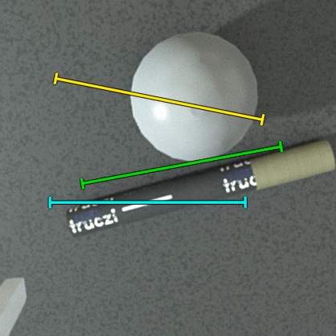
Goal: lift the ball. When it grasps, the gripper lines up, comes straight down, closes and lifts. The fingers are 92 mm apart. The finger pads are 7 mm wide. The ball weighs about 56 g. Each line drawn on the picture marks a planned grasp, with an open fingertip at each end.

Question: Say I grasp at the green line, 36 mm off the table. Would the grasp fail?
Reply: Yes.
